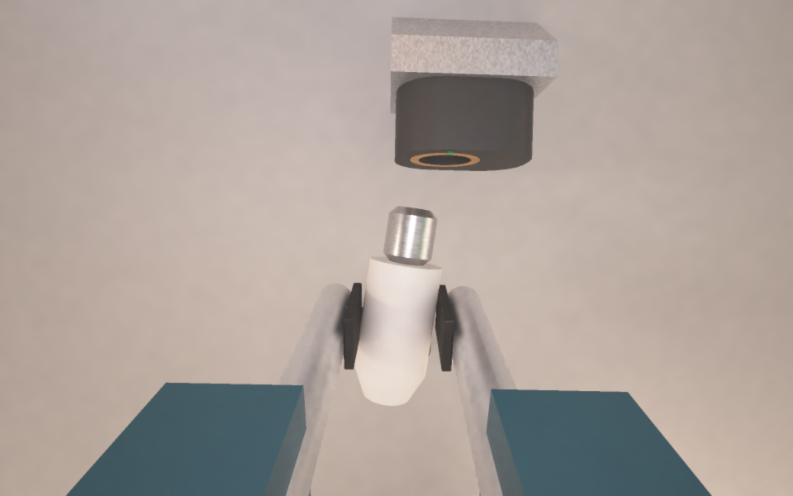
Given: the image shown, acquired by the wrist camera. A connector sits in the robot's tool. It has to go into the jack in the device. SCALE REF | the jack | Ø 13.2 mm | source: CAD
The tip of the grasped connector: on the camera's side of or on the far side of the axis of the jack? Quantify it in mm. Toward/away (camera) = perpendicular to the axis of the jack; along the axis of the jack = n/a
far side, 1 mm
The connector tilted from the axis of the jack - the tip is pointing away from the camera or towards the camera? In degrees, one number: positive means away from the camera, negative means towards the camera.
-2
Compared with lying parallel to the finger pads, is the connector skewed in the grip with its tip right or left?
right
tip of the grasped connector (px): (414, 208)
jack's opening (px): (444, 160)
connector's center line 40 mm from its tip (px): (391, 360)
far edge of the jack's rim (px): (443, 165)
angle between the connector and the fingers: 76°
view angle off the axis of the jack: 79°
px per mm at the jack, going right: 4.0
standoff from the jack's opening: 12 mm
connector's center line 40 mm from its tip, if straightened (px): (411, 364)
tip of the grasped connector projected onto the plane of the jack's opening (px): (415, 160)
